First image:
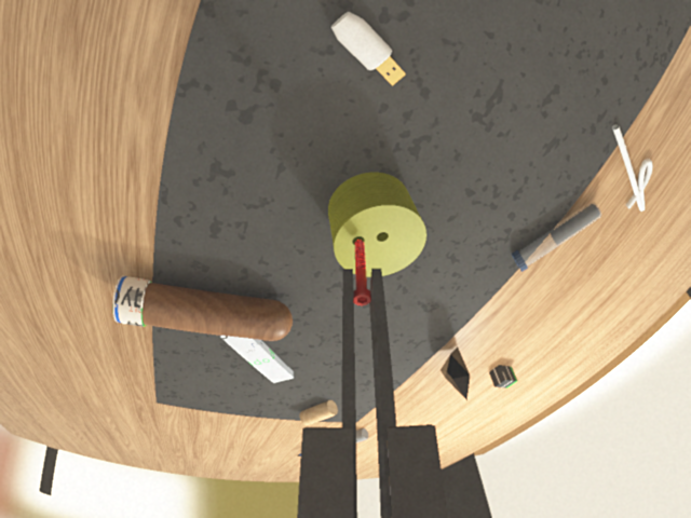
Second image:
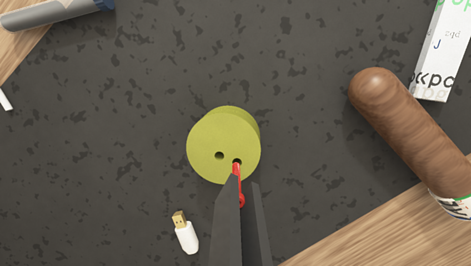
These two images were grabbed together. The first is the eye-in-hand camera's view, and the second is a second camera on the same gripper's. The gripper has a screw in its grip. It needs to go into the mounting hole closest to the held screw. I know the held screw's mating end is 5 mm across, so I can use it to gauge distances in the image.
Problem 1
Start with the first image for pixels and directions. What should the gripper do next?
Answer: Tilt the screw's tail end 7° right and 5° farther from the camera, pivoting on its leading end. Move the screw 1.0 mm farther from the camera. Then push it straight in.
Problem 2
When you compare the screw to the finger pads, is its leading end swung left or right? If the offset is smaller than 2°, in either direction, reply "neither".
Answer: neither
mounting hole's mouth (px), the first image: (358, 241)
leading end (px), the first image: (359, 243)
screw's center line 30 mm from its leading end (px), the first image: (361, 287)
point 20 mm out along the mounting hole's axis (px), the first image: (365, 269)
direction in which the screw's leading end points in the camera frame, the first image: [0.00, -0.65, 0.76]
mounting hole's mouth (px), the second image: (237, 162)
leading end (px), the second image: (236, 165)
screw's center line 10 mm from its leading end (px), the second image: (236, 174)
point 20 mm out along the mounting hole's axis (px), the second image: (234, 176)
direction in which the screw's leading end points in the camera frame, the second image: [-0.01, -0.36, 0.93]
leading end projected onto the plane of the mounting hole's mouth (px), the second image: (236, 163)
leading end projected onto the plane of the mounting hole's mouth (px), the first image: (358, 239)
